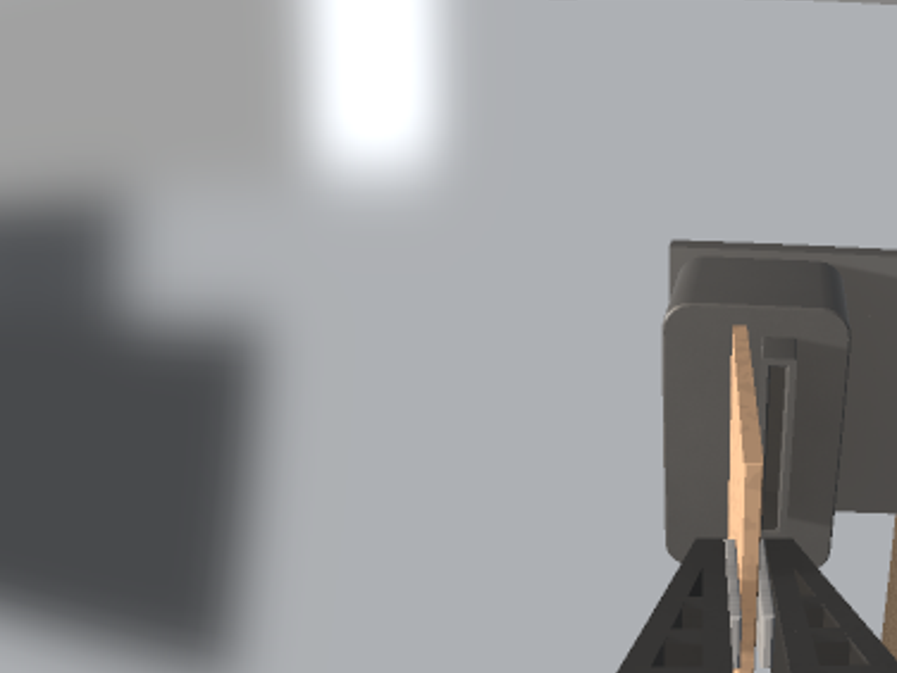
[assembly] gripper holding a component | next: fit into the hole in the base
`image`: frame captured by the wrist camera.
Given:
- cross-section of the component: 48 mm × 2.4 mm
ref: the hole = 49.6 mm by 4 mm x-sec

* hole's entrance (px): (774, 454)
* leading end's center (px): (736, 451)
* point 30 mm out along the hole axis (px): (771, 523)
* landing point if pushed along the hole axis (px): (750, 318)
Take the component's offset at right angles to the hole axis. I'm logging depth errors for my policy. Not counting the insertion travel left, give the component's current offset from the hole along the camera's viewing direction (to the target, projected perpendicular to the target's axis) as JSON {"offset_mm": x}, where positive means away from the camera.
{"offset_mm": -37.4}
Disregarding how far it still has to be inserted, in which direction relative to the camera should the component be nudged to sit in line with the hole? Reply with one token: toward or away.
away
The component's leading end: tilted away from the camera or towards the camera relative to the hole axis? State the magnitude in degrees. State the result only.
away, 3°
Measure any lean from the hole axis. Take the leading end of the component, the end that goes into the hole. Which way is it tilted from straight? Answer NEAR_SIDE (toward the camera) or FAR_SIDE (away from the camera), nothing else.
FAR_SIDE
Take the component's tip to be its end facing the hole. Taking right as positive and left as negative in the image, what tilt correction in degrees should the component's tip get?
5°
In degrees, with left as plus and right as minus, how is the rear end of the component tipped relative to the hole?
-5°
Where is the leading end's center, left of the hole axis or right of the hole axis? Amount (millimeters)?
left, 7.9 mm
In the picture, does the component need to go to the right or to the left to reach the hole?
It needs to go to the right.
